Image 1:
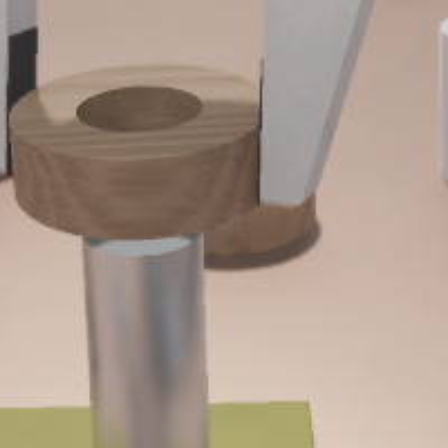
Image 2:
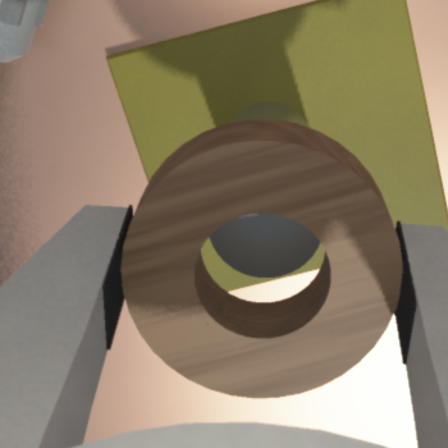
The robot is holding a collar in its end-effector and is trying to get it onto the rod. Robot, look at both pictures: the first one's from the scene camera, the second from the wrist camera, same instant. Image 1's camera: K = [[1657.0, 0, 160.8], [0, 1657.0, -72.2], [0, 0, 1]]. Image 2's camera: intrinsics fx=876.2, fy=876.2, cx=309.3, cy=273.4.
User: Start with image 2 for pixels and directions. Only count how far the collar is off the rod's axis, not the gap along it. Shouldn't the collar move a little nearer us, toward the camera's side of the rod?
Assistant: Yes
